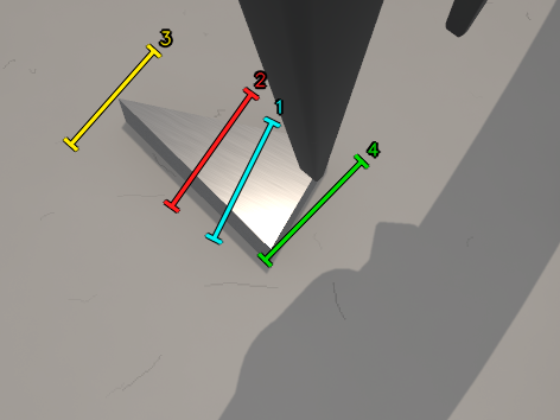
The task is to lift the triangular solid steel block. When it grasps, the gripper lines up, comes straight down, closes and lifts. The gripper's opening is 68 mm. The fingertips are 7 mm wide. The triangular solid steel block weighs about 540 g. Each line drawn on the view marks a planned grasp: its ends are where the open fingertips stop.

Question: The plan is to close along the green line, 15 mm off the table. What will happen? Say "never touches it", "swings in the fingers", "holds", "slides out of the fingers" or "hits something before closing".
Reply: slides out of the fingers
